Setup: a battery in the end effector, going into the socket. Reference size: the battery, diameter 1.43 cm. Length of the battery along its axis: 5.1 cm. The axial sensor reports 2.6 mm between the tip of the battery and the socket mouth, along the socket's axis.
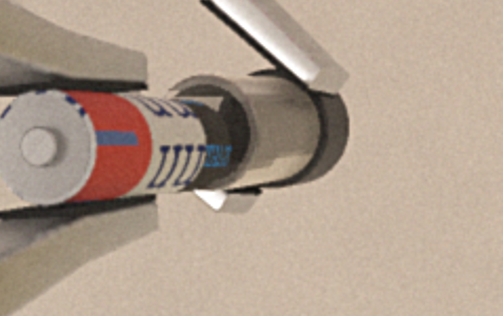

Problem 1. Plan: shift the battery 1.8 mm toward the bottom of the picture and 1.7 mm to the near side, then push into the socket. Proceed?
Not yet. That move goes the wrong way. Swing the battery's tail end 2.0° to the far side, pivoting on its tip. Move the battery 1.8 mm toward the top of the picture and 1.7 mm to the near side. Then push it straight in.
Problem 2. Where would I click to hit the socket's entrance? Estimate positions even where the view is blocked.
(203, 133)
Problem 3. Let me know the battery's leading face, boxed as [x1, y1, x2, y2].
[146, 100, 231, 191]
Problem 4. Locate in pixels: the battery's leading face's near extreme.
(231, 142)
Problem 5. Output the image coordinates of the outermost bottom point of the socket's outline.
(207, 182)
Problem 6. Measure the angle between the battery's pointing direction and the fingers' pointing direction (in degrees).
1.9°
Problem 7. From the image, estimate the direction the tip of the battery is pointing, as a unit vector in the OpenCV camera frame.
[0.41, -0.06, 0.91]
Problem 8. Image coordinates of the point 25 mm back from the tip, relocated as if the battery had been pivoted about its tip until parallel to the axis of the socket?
(119, 152)
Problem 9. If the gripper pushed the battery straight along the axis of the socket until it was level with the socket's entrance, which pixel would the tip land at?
(194, 145)
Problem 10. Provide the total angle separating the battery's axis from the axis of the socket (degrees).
2.6°
